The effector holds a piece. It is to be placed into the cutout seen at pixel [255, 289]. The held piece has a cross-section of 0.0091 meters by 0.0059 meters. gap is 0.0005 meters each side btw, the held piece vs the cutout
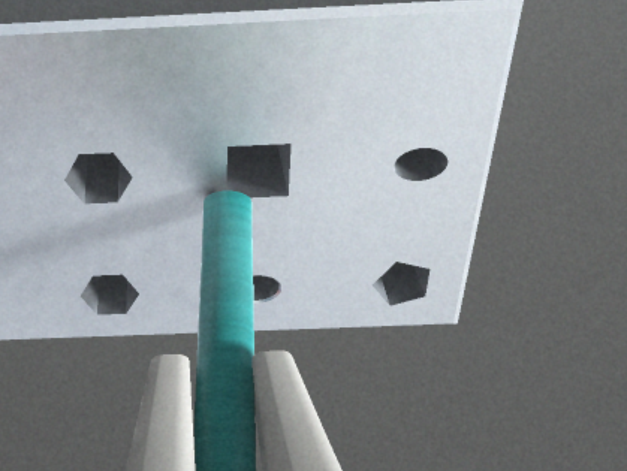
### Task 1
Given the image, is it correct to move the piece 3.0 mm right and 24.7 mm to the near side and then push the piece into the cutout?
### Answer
No. That move goes the wrong way. Swing the piece's rear end 5.1 degrees right and 4.4 degrees to the near side, pivoting on its leading end. Move the piece 3.0 mm right and 24.7 mm to the far side. Then guide it straight in.

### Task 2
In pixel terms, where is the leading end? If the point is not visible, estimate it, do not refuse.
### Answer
(227, 201)

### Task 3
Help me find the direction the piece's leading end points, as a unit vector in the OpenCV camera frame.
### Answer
[0.09, -0.67, 0.74]

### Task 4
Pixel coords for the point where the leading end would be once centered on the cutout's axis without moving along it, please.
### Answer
(256, 297)

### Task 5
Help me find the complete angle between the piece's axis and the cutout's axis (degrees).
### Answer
6.8 degrees
